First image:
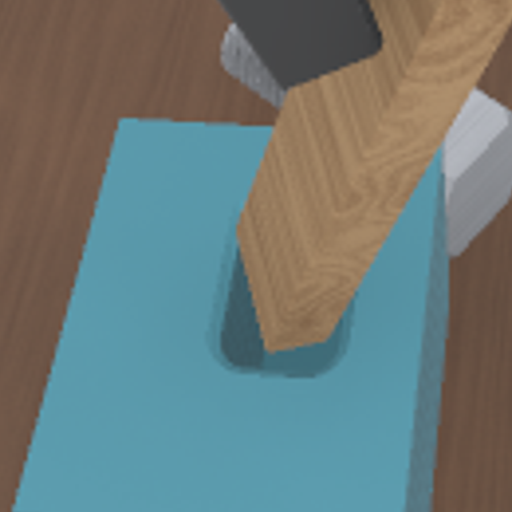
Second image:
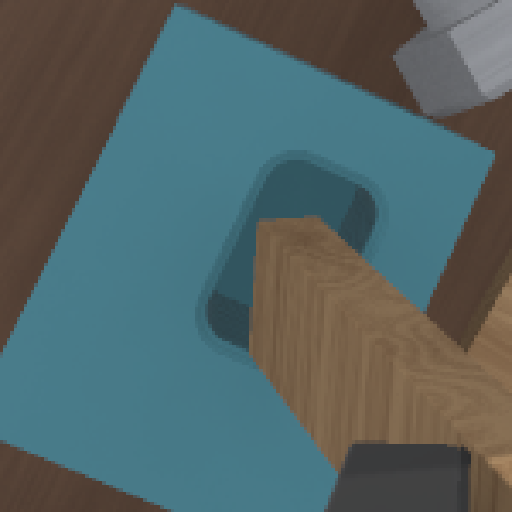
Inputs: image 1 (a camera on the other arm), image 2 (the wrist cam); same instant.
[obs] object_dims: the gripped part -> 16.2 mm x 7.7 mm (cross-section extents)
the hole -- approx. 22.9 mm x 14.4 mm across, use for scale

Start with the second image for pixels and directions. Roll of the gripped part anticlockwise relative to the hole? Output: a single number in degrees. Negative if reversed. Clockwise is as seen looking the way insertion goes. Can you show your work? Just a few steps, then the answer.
Across its tip, its midline runs from (252, 288) to (315, 283)
Matched to the hole, that would run from (256, 275) to (312, 295)
So it's rolled about 24° anticlockwise
So: +24
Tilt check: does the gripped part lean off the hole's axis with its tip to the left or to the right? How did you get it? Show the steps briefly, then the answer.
Tip at (284, 285)
50 mm back along its center line: (459, 480)
If it were straight, that would be at (310, 396)
The difference has a component of 152.9 px to the right
At about 11.69 px/mm, that's 152.9 / 11.69 = 13.1 mm
Its rear end leans asin(13.1 / 50) = 15° that way, so its tip points to the left
So: left
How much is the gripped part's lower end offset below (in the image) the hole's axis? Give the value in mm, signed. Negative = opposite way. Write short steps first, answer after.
Tip at (284, 285), hole at (293, 263)
Gap along the axis ≈ 2.9 mm
Pushed straight in, it lands at (283, 281)
Its miss has a component of 17.0 px toward the bottom of the picture
Scale that way ≈ 8.52 px/mm
Offset = 17.0 / 8.52 = 2.0 mm
So: +2.0
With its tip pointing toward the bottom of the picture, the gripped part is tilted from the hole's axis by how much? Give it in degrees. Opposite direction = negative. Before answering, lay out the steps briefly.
Tip at (284, 285)
50 mm back along its center line: (459, 480)
If it were straight, that would be at (310, 396)
The difference has a component of 100.9 px toward the bottom of the picture
At about 12.02 px/mm, that's 100.9 / 12.02 = 8.4 mm
Its rear end leans asin(8.4 / 50) = 10° that way, so its tip points toward the top of the picture
So: -10
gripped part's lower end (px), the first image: (280, 283)
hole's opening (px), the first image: (288, 277)
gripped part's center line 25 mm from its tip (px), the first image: (325, 188)
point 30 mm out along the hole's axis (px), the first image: (257, 140)
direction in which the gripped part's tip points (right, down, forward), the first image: [-0.25, 0.56, 0.79]
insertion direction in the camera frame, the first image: [0.05, 0.64, 0.77]
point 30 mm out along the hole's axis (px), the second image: (308, 315)
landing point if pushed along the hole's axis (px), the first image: (283, 294)
